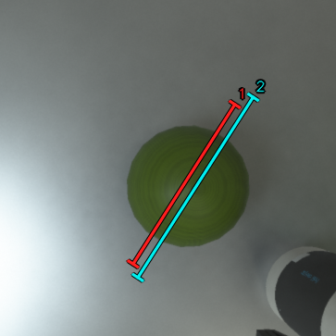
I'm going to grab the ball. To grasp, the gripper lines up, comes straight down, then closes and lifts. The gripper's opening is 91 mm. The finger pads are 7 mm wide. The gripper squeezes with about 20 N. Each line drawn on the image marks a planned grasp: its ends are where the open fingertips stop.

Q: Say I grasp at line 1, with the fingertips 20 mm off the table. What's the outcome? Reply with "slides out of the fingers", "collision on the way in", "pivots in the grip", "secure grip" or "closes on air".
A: secure grip
